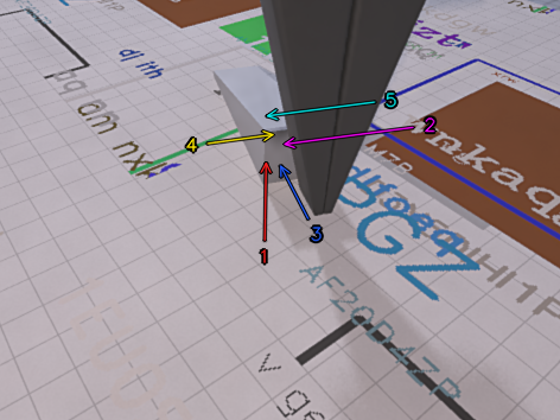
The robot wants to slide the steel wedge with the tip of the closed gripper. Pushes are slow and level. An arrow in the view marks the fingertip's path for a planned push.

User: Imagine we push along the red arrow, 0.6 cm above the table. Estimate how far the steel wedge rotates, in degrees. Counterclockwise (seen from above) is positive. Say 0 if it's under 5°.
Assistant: 0

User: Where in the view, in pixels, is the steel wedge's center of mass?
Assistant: (267, 116)

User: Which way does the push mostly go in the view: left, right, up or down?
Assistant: up
